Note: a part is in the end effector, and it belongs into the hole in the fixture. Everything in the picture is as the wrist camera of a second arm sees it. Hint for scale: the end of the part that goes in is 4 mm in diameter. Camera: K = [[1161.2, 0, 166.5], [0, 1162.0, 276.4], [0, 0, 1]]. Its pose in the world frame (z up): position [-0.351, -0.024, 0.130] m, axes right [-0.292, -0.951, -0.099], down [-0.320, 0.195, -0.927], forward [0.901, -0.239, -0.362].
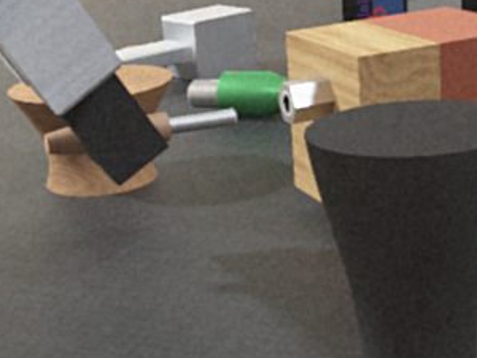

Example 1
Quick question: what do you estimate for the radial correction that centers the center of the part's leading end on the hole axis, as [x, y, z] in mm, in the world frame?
[0.1, 0.0, 1.1]
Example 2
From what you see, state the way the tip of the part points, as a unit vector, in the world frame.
[0.00, -1.00, -0.02]
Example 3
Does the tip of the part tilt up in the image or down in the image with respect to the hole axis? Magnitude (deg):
down, 1°
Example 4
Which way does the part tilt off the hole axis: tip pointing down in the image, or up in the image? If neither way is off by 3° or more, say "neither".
neither
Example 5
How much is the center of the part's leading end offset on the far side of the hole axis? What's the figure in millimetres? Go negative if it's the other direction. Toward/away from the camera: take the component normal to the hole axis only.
0
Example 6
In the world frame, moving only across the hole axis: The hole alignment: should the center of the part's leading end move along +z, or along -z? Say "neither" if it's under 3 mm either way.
neither
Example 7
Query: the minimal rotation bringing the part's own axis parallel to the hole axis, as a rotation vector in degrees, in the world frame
[-1, 0, 0]
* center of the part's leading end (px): x=235, y=116
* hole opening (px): x=287, y=103
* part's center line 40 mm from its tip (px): x=79, y=139
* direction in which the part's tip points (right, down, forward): [0.95, -0.17, 0.25]
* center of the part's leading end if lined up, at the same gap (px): x=234, y=112
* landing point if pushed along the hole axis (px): x=287, y=107
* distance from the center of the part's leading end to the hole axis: 1 mm
